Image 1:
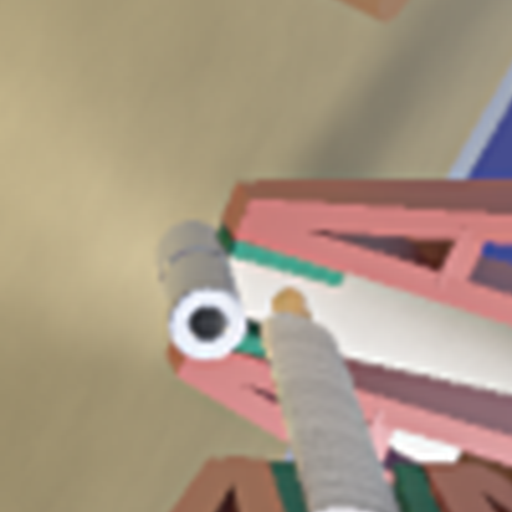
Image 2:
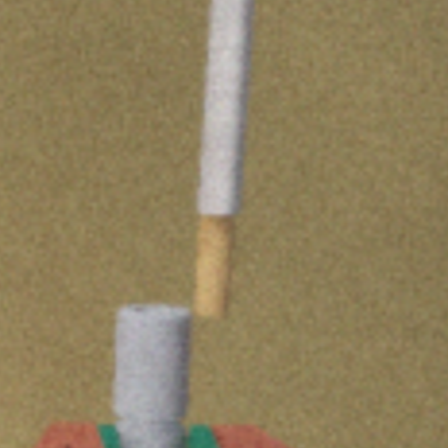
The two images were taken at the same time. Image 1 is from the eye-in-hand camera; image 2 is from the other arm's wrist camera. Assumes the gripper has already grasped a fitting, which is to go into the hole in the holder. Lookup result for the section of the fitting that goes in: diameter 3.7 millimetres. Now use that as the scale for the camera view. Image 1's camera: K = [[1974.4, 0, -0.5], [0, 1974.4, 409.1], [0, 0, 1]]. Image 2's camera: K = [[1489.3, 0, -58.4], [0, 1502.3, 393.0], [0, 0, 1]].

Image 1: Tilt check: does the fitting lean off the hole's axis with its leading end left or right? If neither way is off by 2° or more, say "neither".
neither
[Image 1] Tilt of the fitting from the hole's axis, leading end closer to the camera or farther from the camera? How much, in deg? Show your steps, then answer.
If it were straight, the fitting would be seen about 21° from end-on
It's seen about 19° from end-on
Its tail end leans 21 - 19 = 2° closer to the camera, so its leading end points farther from the camera
=> farther, 2°
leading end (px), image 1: (288, 303)
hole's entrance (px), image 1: (207, 323)
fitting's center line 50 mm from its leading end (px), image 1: (348, 495)
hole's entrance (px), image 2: (154, 310)
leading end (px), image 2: (212, 315)
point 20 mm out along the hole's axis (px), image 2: (162, 121)
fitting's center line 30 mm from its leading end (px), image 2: (232, 16)
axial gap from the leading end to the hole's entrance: 0.5 mm
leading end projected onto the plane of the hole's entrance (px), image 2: (212, 319)
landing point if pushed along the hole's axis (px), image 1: (288, 301)
